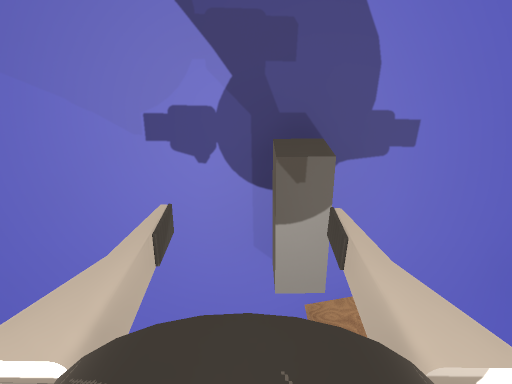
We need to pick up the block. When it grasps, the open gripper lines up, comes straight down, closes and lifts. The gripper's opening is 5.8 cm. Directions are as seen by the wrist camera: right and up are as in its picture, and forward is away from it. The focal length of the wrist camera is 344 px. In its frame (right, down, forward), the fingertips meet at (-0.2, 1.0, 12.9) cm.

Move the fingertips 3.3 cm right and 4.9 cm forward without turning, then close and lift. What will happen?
It's held firmly, and lifts cleanly.

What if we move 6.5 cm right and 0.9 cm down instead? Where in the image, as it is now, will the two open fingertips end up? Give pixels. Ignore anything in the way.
(347, 240) and (501, 243)

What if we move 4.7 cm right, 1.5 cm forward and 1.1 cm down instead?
(295, 242) and (434, 245)
